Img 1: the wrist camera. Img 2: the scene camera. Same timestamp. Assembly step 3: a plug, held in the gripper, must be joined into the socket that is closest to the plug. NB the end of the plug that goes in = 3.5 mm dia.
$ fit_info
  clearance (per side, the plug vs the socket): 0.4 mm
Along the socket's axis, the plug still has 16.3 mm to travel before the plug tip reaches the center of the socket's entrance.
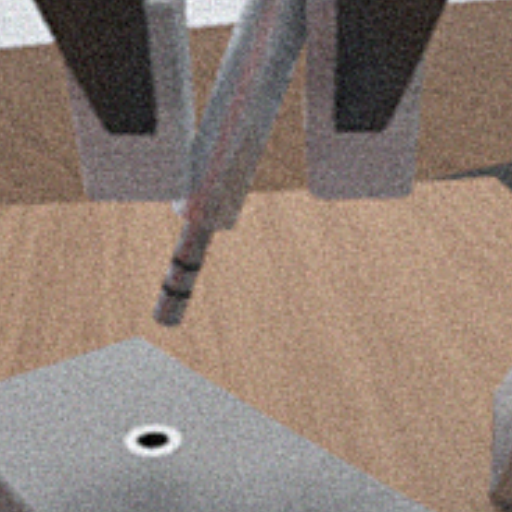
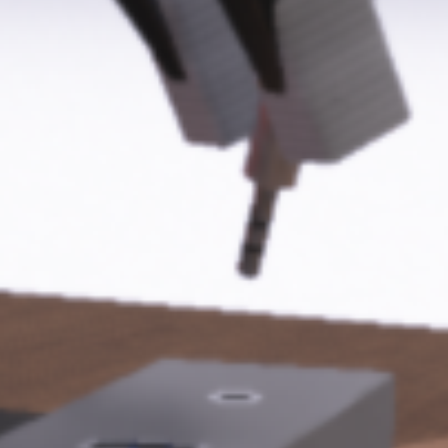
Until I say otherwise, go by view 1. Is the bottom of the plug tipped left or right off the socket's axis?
Left
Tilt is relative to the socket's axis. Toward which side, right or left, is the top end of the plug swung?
right
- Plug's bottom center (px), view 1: [165, 322]
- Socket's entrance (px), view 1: [152, 440]
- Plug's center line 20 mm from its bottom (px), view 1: [221, 166]
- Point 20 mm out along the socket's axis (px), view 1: [141, 293]
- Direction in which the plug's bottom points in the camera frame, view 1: [-0.35, 0.92, 0.19]
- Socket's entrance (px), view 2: [235, 397]
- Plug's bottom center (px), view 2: [246, 276]
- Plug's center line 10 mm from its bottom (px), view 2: [262, 206]
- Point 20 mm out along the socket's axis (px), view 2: [235, 245]
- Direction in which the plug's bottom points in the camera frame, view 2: [-0.26, 0.87, 0.42]
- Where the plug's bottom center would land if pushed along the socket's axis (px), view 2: [246, 400]
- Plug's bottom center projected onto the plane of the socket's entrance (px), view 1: [173, 440]
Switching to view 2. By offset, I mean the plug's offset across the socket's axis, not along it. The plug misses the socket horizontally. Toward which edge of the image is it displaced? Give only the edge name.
right
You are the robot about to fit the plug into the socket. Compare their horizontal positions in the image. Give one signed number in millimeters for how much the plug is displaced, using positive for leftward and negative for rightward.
-1.4 mm
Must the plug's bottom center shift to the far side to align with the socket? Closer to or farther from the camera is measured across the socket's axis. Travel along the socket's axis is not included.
Yes
